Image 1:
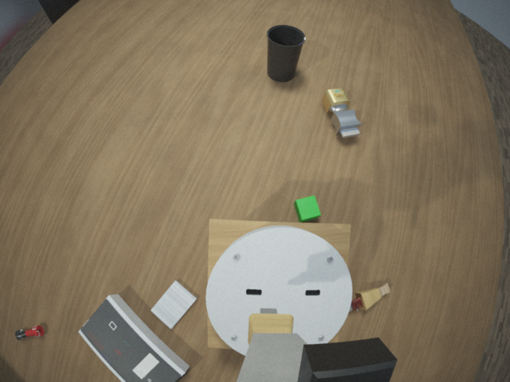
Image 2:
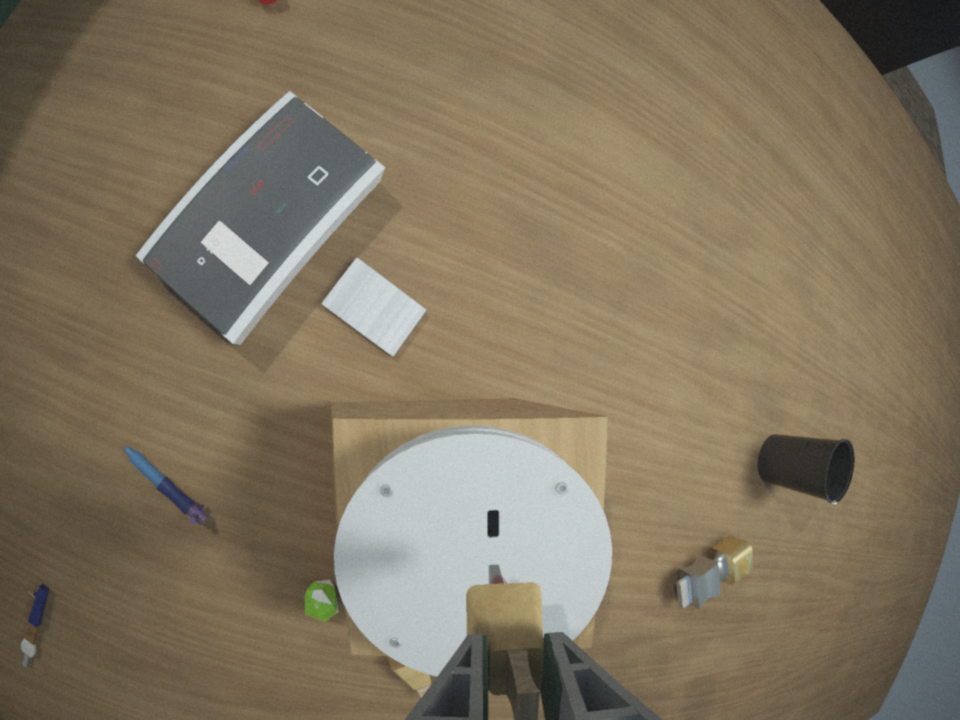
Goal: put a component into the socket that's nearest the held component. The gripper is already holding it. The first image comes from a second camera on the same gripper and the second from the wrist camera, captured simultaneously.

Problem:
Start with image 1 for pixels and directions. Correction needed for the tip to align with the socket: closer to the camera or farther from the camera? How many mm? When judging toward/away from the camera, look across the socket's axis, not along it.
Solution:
closer, 3 mm
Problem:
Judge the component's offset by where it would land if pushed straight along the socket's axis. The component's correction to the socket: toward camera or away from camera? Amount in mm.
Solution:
Toward camera, 3 mm.
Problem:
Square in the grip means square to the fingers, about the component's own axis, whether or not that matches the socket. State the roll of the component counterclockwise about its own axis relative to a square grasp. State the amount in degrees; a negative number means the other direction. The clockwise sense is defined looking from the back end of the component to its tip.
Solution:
0
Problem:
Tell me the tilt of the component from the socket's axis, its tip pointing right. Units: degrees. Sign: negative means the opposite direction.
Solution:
1
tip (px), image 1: [268, 310]
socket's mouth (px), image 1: [253, 292]
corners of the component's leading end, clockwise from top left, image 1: [260, 308], [276, 308], [276, 313], [260, 312]
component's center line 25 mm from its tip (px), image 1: [270, 329]
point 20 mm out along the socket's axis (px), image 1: [254, 302]
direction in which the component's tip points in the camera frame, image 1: [0.01, 0.07, 1.00]
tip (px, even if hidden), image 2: [493, 577]
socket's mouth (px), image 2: [493, 523]
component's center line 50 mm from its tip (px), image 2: [515, 670]
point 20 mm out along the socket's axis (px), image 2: [498, 544]
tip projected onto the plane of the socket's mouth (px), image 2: [487, 545]
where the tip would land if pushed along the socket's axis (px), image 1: [266, 295]
